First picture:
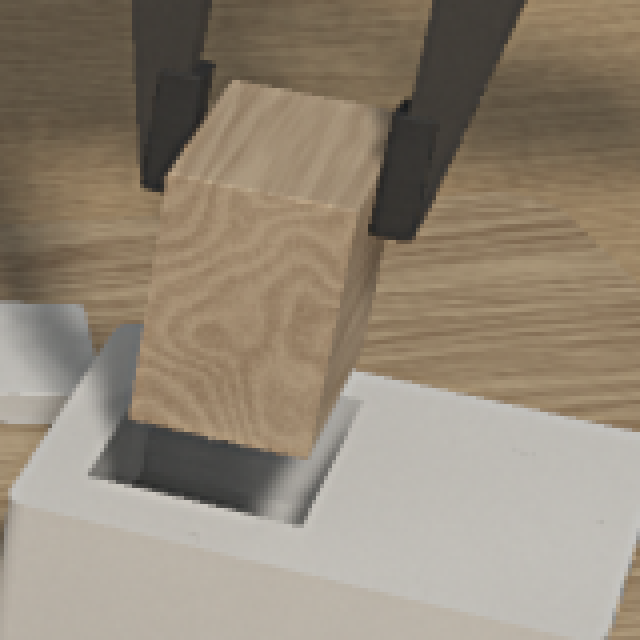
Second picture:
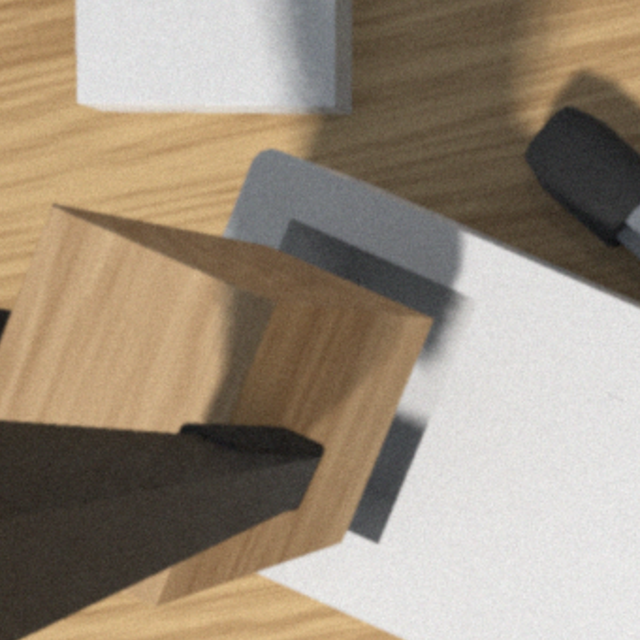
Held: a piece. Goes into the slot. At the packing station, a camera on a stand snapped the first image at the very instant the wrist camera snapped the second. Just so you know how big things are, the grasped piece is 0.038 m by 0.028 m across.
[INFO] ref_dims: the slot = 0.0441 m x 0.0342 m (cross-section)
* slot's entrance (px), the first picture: (228, 437)
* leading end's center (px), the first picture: (247, 385)
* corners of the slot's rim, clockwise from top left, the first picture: (160, 355), (363, 400), (302, 527), (86, 476)
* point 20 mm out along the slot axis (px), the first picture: (248, 326)
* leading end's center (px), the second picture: (306, 395)
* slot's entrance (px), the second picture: (334, 382)
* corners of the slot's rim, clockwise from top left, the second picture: (290, 217), (479, 300), (378, 544), (193, 461)
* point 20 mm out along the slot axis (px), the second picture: (262, 384)
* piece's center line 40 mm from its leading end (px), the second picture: (113, 406)
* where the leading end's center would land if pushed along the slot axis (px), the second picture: (341, 393)
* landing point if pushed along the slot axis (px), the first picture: (237, 443)
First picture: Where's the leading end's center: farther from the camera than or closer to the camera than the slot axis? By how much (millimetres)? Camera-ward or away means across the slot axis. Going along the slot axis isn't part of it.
closer, 1.5 mm
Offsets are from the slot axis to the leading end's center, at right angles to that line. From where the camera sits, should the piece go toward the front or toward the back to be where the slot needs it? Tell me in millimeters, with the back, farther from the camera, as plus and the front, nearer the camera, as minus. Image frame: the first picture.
+1.5 mm
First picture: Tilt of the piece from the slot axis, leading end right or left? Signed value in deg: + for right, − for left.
0
